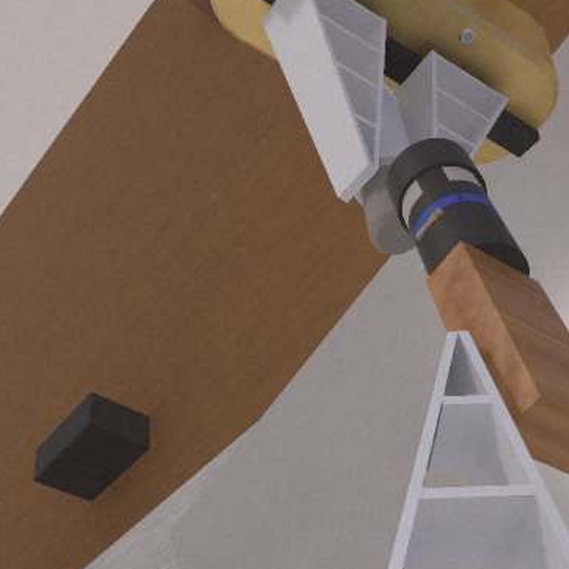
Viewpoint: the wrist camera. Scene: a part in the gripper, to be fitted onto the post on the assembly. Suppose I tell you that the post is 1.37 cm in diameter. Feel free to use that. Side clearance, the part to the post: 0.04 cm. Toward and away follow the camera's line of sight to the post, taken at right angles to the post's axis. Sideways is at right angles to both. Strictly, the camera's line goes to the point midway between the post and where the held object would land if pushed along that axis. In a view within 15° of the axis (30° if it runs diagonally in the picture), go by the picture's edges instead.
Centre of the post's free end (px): [397, 236]
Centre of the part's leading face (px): [428, 176]
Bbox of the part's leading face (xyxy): [386, 137, 471, 213]
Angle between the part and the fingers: 0.0 degrees
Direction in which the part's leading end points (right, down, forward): [-0.03, -0.62, 0.78]
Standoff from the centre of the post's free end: 1.1 mm
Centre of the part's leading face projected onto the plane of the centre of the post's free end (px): [428, 174]
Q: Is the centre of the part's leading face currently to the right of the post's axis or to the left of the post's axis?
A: Right
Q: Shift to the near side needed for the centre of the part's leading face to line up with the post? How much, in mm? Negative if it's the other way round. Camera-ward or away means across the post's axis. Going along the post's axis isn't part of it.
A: -14.6
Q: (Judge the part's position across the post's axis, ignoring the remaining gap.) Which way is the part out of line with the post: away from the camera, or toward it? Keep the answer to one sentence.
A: It is out of line toward the camera.
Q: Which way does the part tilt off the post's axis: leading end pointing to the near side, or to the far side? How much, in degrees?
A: Far side, 0.9 degrees
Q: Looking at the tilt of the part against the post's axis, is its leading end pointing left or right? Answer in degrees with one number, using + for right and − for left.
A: -4.7
